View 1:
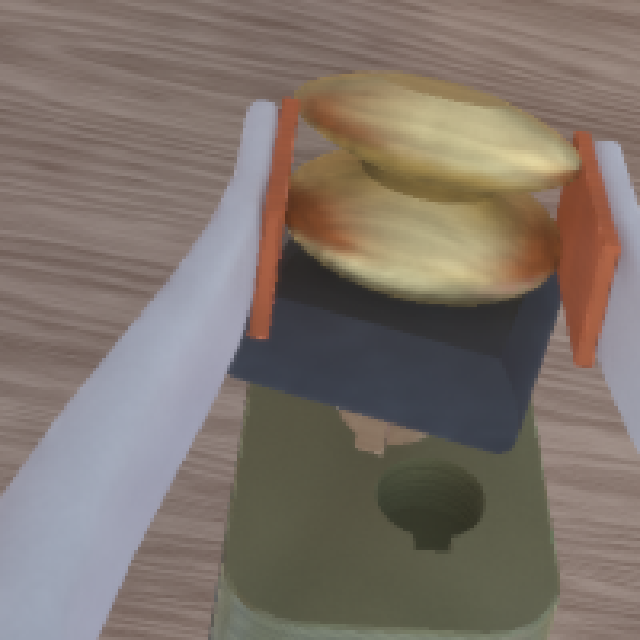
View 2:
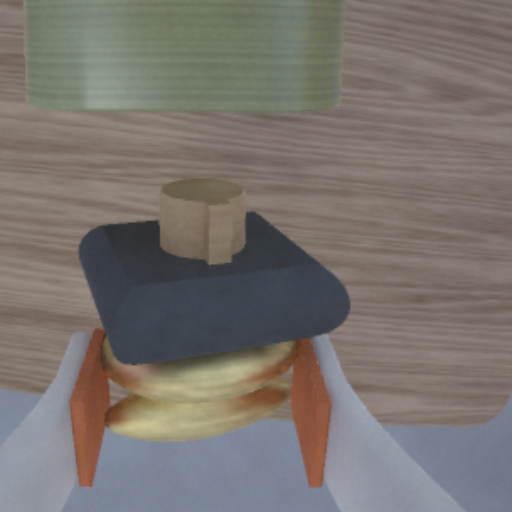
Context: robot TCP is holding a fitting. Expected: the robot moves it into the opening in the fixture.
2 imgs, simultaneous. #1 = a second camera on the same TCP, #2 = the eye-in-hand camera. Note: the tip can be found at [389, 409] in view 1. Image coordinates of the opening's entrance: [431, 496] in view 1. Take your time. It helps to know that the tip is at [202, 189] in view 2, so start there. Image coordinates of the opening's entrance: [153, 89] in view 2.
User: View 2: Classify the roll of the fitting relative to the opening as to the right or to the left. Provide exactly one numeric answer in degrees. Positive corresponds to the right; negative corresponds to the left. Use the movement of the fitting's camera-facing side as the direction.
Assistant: +17
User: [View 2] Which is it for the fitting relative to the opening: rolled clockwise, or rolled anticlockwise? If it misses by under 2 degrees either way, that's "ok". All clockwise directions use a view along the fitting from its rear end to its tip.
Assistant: Clockwise
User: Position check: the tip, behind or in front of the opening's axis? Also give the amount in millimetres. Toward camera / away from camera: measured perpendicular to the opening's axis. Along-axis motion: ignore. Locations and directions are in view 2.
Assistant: In front, 3 mm
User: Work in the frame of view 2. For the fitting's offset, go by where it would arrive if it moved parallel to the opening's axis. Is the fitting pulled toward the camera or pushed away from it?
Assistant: pulled
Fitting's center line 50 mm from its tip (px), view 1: [442, 96]
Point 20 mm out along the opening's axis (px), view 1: [451, 386]
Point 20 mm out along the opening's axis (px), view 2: [154, 201]
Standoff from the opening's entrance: 17 mm
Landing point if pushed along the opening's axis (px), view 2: [203, 91]
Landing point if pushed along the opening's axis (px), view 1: [373, 504]
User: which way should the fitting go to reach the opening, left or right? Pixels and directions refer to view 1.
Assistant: right
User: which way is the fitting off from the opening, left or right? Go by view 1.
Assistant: left
